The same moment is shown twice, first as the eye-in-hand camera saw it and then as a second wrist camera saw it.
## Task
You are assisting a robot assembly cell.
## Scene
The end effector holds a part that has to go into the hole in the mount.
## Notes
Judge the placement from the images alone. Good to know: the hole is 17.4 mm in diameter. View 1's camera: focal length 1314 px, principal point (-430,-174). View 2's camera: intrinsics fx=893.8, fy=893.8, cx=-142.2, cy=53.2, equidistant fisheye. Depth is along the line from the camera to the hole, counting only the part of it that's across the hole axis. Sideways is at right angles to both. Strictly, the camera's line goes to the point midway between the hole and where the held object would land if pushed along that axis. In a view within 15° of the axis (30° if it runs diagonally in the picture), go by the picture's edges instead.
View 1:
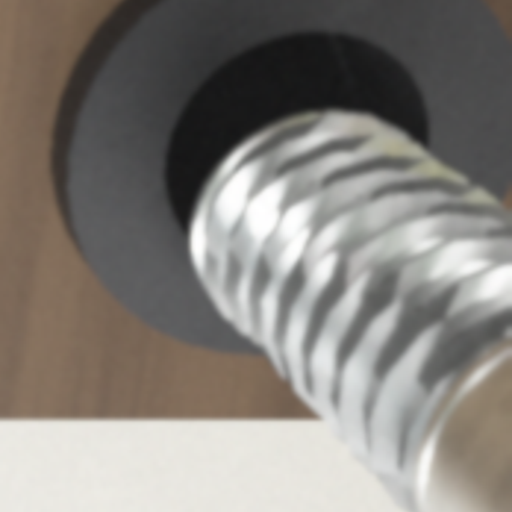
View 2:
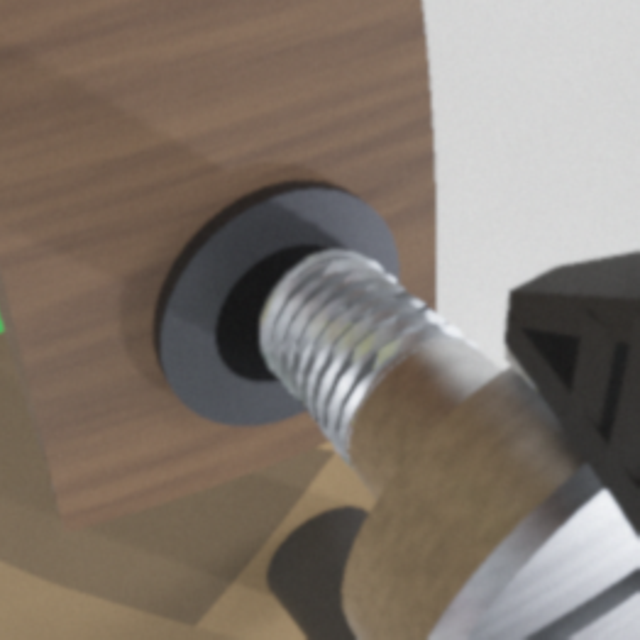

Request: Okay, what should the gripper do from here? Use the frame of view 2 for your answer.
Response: Shift the part 3 mm down in the image and 2 mm towards the camera. Then slide it straight in.

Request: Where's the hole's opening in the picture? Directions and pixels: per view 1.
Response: (296,155)

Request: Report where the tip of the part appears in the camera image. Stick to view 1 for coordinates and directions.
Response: (303,216)

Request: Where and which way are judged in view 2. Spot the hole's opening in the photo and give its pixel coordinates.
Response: (286,316)

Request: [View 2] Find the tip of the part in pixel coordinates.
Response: (320,312)

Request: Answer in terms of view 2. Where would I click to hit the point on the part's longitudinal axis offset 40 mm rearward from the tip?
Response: (536,538)

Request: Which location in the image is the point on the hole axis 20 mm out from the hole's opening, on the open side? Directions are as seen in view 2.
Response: (373,418)

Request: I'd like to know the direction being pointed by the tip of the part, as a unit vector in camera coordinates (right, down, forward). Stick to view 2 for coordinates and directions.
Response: [0.00, -0.19, 0.98]

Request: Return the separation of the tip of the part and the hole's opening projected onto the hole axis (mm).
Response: 2 mm

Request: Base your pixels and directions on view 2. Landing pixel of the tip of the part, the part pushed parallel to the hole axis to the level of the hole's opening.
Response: (313,305)

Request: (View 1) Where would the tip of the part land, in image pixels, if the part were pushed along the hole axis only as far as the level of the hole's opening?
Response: (288,202)
